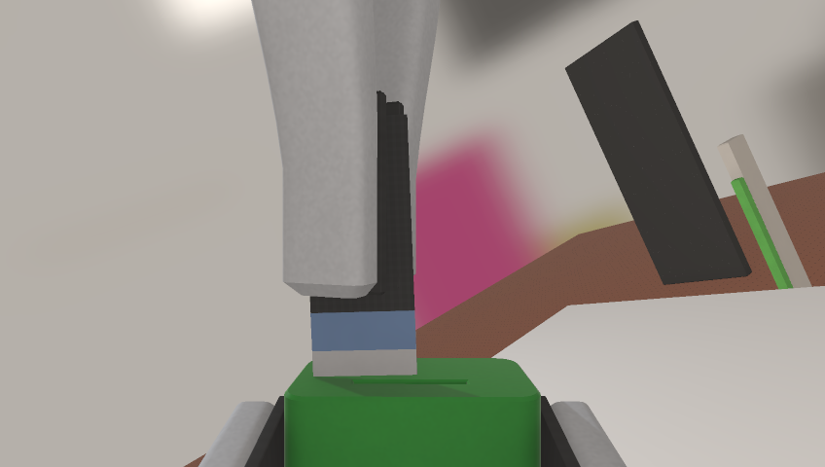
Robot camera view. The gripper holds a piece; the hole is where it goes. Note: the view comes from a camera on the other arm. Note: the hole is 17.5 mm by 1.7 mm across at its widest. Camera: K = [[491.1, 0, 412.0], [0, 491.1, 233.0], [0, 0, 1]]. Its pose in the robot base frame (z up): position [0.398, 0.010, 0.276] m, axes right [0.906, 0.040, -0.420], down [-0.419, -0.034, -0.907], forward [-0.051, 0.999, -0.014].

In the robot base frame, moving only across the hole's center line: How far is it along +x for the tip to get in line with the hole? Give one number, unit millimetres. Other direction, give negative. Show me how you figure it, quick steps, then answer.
Move right ≈ 6.9 mm, along [0.90, 0.09, -0.42]
Move to the far side ≈ -2.1 mm, along [-0.09, 1.00, 0.02]
x: 6.9 × 0.9 + -2.1 × -0.09 = 6.4 mm
Answer: 6.4
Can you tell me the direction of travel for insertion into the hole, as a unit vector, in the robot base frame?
[-0.42, -0.02, -0.91]
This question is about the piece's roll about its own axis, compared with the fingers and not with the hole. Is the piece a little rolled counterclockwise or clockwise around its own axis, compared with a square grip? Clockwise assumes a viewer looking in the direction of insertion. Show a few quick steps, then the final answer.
Across its tip, its midline runs from x=314, y=376 to x=416, y=374
Square in the fingers, that would run from x=321, y=370 to x=412, y=379
So it's rolled about 19° counterclockwise
Answer: Counterclockwise
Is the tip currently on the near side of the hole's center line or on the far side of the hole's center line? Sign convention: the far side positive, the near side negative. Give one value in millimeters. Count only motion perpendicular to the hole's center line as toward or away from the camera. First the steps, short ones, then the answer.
Tip at x=365, y=375, hole at x=410, y=381
Gap along the axis ≈ 0.5 mm
Pushed straight in, it lands at x=365, y=378
Its miss has a component of 4.2 px to the far side
Scale that way ≈ 1.99 px/mm
Offset = 4.2 / 1.99 = 2.1 mm
Answer: 2.1
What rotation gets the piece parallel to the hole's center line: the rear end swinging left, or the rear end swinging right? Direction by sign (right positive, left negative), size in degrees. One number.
2
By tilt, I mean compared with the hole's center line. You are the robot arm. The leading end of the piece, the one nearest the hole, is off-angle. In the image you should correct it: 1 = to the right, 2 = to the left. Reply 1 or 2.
2
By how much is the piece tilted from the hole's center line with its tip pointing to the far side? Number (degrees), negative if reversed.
1
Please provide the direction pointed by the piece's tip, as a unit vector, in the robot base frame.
[-0.39, 0.00, -0.92]
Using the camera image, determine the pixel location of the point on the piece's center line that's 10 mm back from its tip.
x=362, y=311
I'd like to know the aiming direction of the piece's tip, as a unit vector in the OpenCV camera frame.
[0.04, 1.00, 0.03]
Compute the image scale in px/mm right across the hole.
6.5
